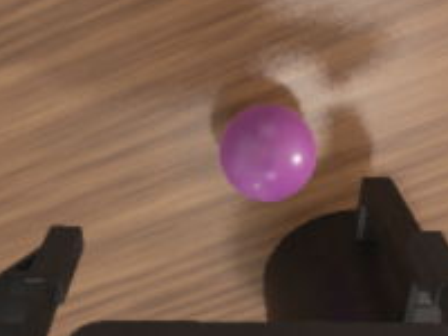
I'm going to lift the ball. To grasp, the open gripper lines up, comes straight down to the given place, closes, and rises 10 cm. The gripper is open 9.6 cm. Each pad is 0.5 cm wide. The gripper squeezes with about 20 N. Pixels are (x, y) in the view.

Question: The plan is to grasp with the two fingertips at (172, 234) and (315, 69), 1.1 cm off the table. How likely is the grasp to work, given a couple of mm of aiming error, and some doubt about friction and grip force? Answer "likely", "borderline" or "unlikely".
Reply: likely
